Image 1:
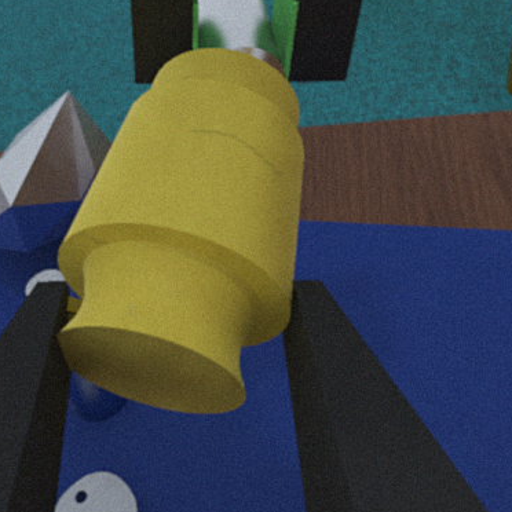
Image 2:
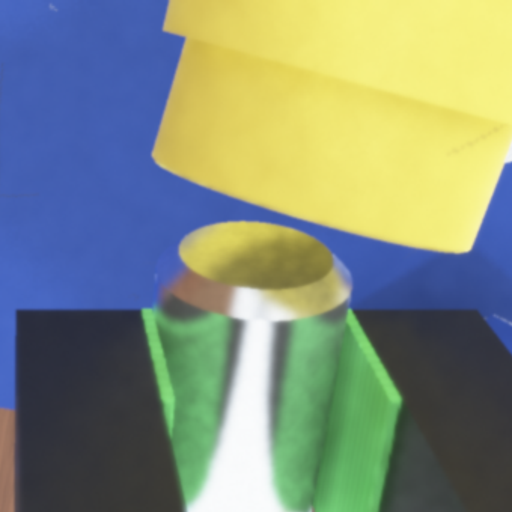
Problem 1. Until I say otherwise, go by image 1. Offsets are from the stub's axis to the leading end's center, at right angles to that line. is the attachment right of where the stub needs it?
no

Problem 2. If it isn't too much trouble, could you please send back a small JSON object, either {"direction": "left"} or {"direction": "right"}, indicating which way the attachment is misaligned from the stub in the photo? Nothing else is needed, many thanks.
{"direction": "left"}

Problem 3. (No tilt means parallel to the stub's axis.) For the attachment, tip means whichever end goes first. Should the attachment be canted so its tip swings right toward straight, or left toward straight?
Left

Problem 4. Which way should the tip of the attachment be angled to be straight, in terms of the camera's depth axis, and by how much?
Away from the camera, 11°
